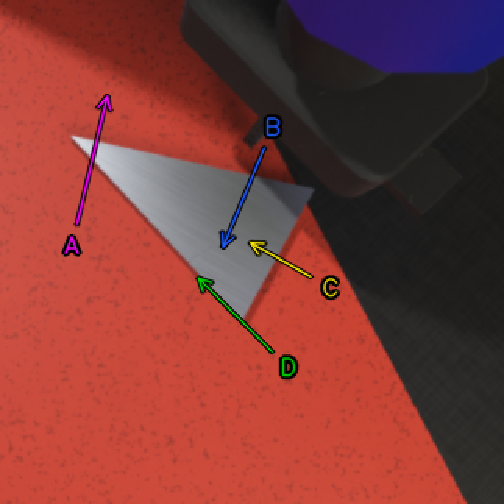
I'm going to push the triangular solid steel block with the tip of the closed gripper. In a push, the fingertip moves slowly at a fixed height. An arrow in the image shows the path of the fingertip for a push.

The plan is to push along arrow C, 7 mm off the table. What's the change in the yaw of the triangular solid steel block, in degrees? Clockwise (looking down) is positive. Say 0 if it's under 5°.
0
